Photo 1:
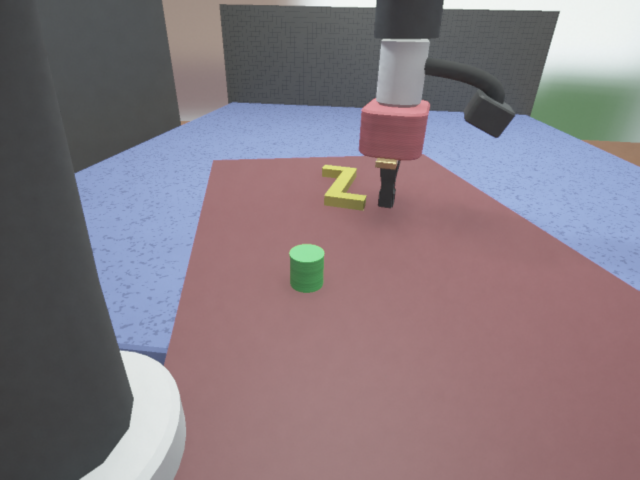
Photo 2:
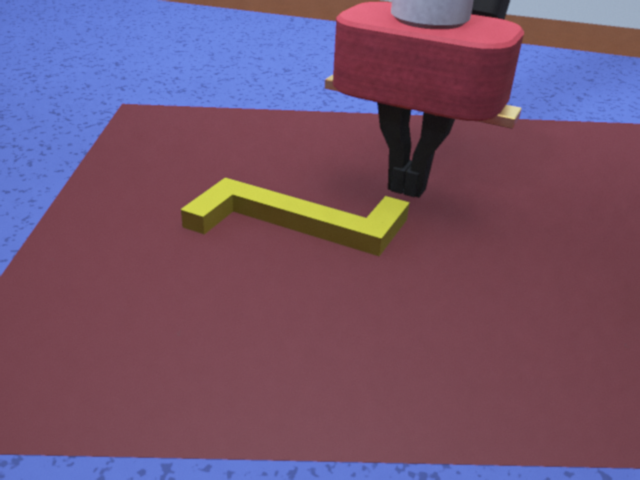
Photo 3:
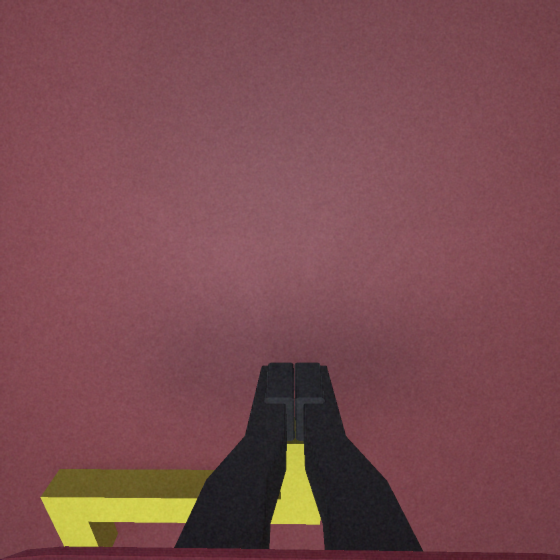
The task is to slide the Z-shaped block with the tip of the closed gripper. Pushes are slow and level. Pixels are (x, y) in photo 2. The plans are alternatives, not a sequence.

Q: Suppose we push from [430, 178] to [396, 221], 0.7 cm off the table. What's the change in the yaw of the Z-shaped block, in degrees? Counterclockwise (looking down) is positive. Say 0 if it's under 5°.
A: -15

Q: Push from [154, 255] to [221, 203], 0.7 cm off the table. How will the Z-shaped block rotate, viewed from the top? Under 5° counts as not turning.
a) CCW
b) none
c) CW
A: c

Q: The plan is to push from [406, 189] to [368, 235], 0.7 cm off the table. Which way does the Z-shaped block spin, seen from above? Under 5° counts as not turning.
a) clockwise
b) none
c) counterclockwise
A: a

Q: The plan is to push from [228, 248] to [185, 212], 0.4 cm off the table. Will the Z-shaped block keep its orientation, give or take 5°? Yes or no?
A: No

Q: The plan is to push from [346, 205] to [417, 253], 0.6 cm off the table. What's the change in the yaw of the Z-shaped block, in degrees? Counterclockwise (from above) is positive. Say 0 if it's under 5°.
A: -23

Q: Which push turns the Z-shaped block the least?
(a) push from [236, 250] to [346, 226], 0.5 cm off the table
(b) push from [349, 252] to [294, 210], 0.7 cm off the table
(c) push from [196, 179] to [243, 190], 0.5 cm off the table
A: (c)
